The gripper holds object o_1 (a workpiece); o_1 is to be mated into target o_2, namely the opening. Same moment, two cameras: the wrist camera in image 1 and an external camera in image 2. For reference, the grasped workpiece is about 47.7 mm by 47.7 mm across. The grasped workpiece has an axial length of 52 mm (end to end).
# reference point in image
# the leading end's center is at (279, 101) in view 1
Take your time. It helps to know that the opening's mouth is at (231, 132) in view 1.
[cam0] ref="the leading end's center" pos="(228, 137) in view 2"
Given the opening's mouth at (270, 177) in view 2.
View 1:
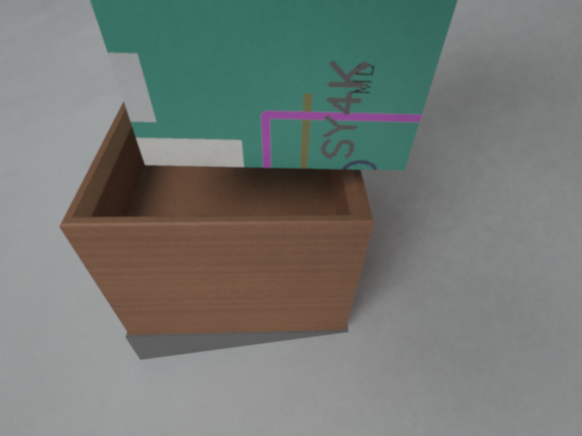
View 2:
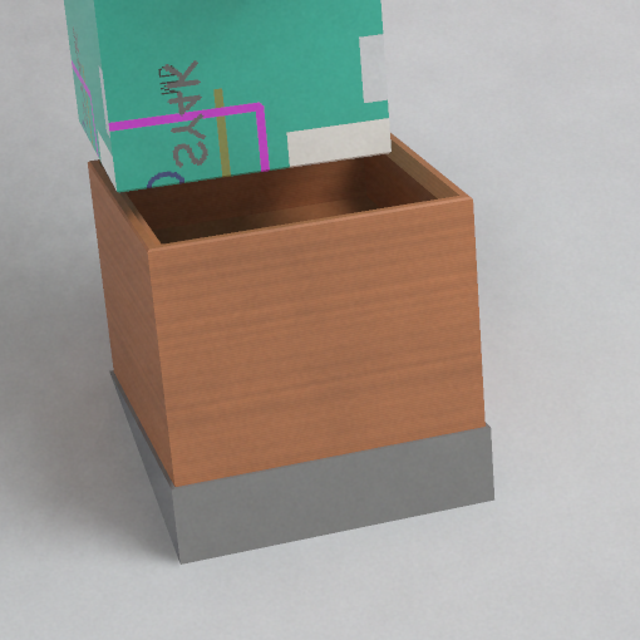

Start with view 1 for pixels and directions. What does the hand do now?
Turn the workpiece 2° anticlockwise, as seen from its back end. Shift the workpiece 11.3 mm to the left and 3.8 mm toward the viewer. Then push it straight in.
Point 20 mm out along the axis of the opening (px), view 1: (221, 43)
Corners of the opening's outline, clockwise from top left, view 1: (147, 79), (326, 81), (351, 207), (86, 209)
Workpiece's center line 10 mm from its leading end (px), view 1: (279, 58)
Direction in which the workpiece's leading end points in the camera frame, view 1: [-0.03, 0.68, 0.73]
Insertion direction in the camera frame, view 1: [-0.03, 0.68, 0.73]
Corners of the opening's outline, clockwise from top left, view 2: (110, 162), (361, 124), (444, 194), (165, 239)
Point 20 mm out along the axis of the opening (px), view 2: (260, 67)
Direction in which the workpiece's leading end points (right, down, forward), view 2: [0.07, 0.93, 0.37]
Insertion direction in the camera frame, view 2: [0.07, 0.93, 0.37]
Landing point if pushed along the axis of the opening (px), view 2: (231, 165)
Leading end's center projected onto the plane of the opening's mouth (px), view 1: (279, 121)
